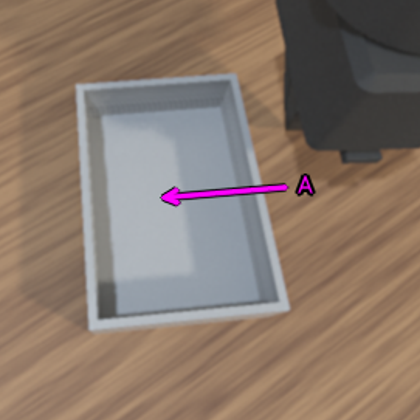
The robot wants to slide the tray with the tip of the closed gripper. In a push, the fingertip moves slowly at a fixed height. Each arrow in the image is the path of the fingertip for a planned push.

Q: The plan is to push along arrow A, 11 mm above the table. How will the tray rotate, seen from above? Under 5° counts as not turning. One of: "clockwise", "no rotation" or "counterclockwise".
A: no rotation
